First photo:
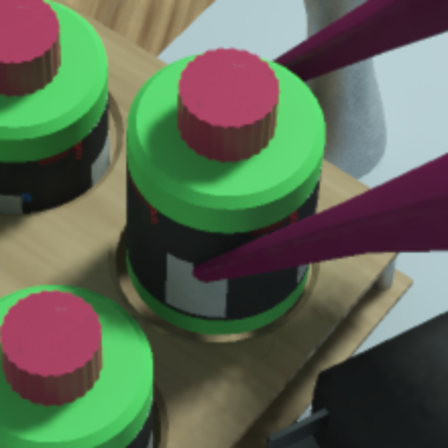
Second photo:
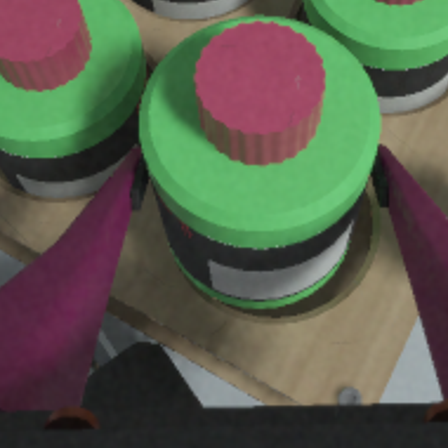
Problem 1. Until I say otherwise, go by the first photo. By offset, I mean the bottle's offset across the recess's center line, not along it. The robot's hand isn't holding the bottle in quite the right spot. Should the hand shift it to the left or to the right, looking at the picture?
It should shift it to the left.
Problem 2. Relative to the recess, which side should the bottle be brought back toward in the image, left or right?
Left
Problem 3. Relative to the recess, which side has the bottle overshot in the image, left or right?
Right
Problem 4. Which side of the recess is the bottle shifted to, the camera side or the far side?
The camera side, 3.5 mm.
